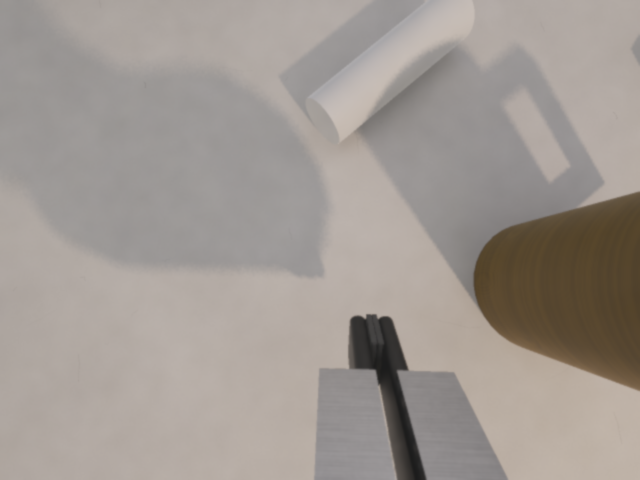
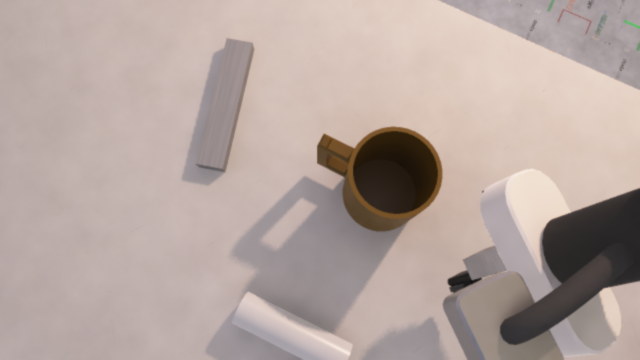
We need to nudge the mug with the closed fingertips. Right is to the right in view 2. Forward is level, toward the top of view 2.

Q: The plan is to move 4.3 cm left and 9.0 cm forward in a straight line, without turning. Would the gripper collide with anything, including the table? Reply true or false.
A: true
